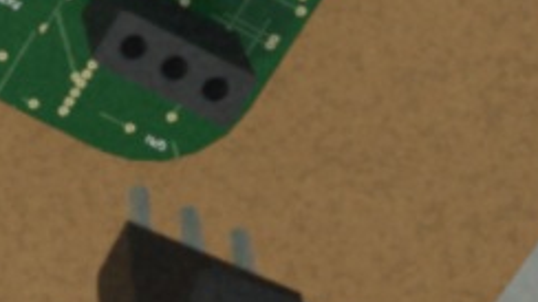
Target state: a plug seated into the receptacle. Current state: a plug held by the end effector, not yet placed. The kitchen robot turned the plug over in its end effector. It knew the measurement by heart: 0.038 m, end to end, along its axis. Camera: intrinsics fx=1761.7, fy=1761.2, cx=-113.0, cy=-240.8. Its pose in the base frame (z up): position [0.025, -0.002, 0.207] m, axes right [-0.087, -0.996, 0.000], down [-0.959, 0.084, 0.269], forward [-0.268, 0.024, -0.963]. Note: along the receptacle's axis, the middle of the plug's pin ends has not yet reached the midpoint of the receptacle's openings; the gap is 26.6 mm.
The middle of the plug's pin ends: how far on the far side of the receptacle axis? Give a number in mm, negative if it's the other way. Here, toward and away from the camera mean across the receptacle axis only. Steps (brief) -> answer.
Leading end at (189, 215), receptacle at (175, 69)
Gap along the axis ≈ 26.6 mm
Pushed straight in, it lands at (147, 85)
Its miss has a component of 6.2 px farther from the camera
Scale that way ≈ 8.64 px/mm
Offset = 6.2 / 8.64 = 0.7 mm
Final answer: 0.7
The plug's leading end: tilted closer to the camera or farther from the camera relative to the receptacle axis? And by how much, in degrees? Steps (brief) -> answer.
If it were straight, the plug would be seen about 31° from end-on
It's seen about 32° from end-on
Its back end leans 32 - 31 = 1° farther from the camera, so its leading end points closer to the camera
Final answer: closer, 1°
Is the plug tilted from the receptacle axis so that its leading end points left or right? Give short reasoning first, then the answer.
Leading end at (189, 215)
10 mm back along its center line: (197, 279)
If it were straight, that would be at (208, 276)
The difference has a component of 10.9 px left
At about 11.72 px/mm, that's 10.9 / 11.72 = 0.9 mm
Its back end leans asin(0.9 / 10) = 5° that way, so its leading end points right
Final answer: right
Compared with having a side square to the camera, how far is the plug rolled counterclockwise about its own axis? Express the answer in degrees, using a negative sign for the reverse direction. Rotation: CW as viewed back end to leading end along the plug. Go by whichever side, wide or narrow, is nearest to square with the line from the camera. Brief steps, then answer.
Across its leading end, its midline runs from (128, 190) to (248, 240)
Square to the camera, that would run from (123, 222) to (255, 208)
So it's rolled about 33° clockwise
Final answer: -33
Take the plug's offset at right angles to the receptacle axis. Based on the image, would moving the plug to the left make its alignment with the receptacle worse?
Yes
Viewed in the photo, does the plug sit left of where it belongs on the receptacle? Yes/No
Yes
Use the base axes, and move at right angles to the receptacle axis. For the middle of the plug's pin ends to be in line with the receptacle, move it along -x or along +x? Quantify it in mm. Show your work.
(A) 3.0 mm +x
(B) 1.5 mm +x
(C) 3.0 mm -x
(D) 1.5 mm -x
Move right ≈ 3.3 mm, along [0.25, -0.97, 0.00]
Move farther from the camera ≈ -0.7 mm, along [-0.97, -0.25, 0.00]
x: 3.3 × 0.25 + -0.7 × -0.97 = 1.5 mm
Final answer: B
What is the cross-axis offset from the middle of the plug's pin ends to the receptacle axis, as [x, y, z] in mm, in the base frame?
[1.5, -3.0, 0.0]
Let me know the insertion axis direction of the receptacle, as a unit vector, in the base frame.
[0.00, 0.00, -1.00]
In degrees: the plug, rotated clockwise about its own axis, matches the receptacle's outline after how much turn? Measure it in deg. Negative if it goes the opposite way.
5
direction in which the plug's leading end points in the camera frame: [0.09, -0.30, 0.95]
